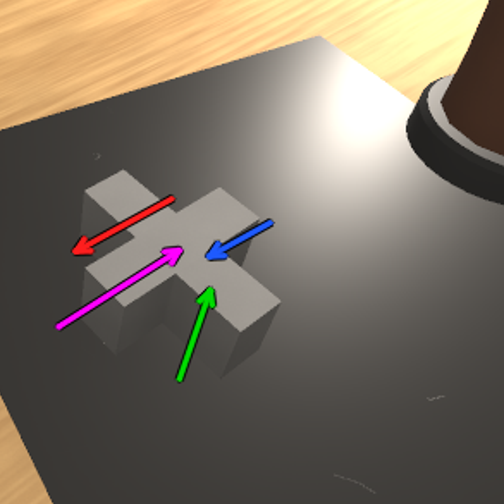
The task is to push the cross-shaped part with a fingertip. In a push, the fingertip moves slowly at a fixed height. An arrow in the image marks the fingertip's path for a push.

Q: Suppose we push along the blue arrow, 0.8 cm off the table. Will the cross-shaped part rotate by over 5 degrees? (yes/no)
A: no
